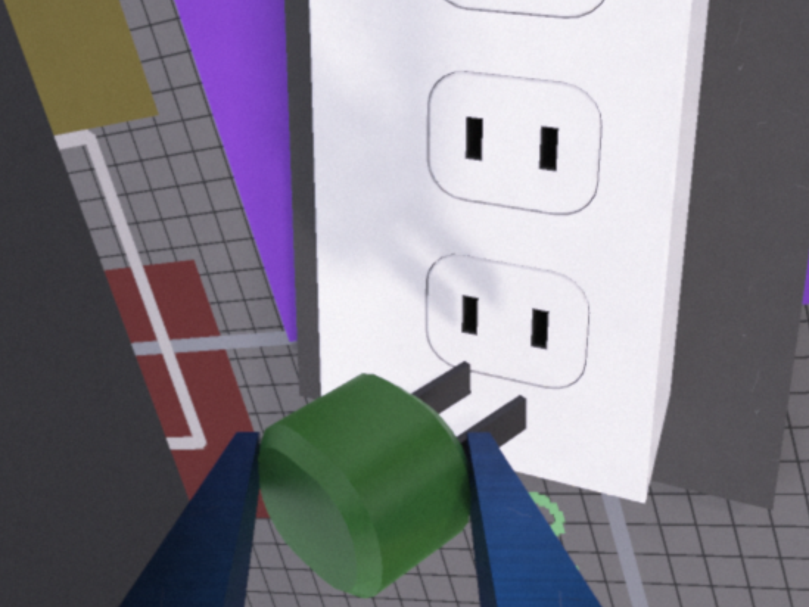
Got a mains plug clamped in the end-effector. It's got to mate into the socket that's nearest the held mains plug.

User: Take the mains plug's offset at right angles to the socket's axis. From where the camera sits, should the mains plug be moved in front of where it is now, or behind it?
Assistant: in front
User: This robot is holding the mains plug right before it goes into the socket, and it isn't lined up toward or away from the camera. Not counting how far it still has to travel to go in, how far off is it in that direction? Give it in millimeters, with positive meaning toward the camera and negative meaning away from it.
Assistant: -6.1 mm
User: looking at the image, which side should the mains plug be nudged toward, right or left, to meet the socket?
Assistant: left
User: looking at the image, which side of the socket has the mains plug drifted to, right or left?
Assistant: right
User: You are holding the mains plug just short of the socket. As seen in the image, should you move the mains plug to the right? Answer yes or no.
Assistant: No
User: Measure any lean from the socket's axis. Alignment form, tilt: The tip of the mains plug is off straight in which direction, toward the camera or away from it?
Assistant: The tip is off straight by 14.1° toward the camera.
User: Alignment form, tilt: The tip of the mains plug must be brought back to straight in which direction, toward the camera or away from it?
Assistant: The tip must be brought back 14.1° away from the camera.
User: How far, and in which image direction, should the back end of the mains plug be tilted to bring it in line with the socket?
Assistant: 24.0° to the right
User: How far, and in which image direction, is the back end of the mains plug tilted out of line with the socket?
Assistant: 24.0° to the left
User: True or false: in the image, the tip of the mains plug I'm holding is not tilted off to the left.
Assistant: True
